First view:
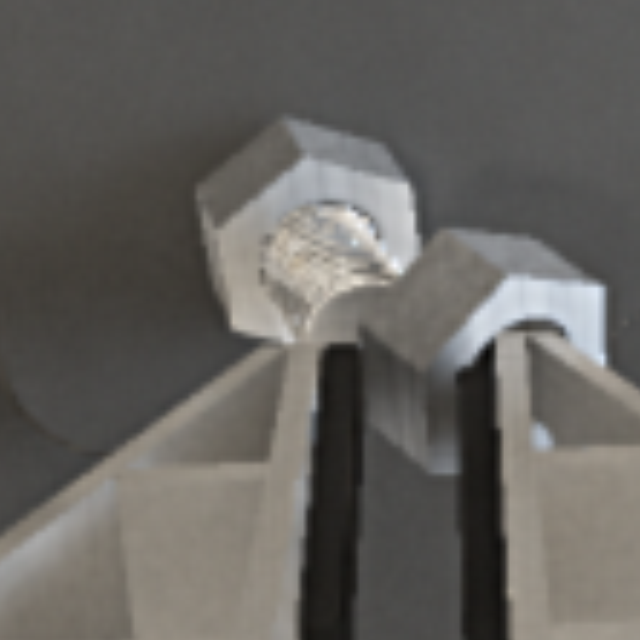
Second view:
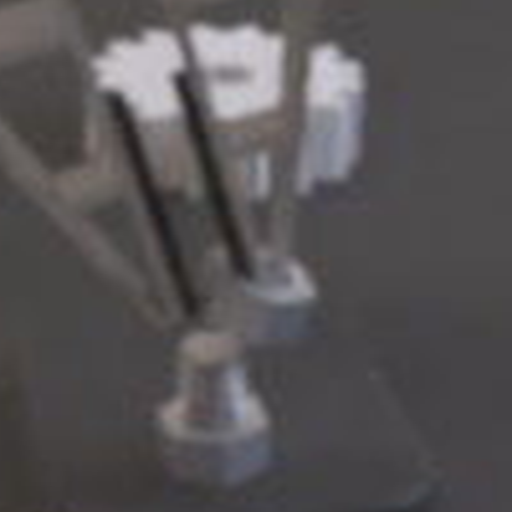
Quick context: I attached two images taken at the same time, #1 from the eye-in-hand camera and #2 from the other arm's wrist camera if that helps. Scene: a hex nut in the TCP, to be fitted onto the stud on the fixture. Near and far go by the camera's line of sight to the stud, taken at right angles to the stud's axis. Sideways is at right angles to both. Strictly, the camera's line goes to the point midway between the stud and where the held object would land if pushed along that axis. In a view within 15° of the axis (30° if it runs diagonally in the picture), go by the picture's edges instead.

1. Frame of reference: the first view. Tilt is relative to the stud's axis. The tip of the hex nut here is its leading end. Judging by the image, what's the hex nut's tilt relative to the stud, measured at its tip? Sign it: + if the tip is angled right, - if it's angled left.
-15.6°
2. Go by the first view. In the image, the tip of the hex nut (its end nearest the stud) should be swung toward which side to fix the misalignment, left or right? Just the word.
right
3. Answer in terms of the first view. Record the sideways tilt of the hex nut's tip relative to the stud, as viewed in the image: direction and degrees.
Left, 15.6°
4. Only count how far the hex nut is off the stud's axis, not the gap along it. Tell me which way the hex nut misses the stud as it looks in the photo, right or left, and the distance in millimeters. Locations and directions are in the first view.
Right, 4.7 millimeters
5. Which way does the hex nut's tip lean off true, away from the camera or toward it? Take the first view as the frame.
Toward
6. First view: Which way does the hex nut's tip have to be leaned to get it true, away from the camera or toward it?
Away
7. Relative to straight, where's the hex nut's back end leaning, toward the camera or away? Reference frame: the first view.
It's leaning away from the camera.
